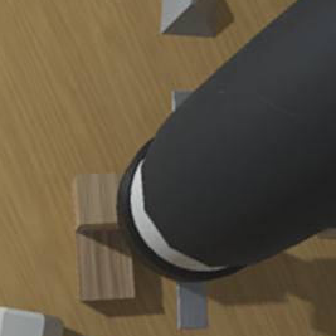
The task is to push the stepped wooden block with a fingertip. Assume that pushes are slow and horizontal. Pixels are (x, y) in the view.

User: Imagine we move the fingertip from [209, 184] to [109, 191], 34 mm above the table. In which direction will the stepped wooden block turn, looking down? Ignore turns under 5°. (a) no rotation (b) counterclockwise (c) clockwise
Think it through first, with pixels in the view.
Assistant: In the view, it goes mostly left.
The center of mass is at [103, 219].
The push's line passes above the center of mass.
Pushing left, above the center of mass, turns it counterclockwise.
Answer: b
